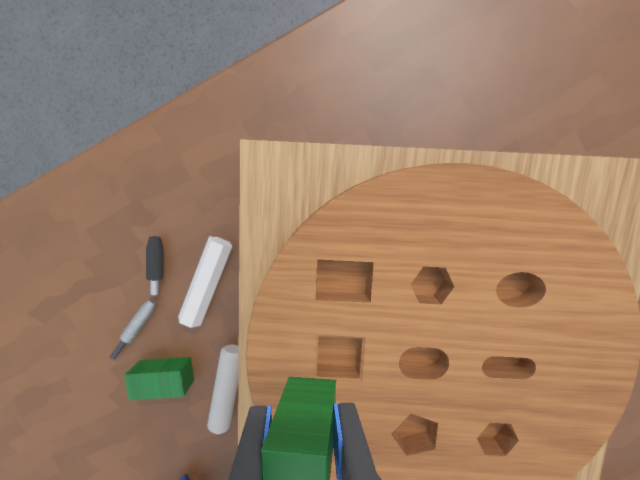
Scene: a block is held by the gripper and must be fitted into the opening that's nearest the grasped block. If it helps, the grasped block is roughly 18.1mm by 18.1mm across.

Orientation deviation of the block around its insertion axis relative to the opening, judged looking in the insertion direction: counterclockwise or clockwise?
counterclockwise
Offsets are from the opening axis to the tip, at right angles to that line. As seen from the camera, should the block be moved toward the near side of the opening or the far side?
far
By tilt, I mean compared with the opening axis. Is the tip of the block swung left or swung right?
It's swung right.
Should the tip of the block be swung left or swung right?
It should be swung left.
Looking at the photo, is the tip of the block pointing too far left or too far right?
It's pointing too far right.
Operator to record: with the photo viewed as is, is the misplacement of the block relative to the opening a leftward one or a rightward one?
Leftward
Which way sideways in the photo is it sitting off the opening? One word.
left
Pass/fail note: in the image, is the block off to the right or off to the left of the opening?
Off to the left
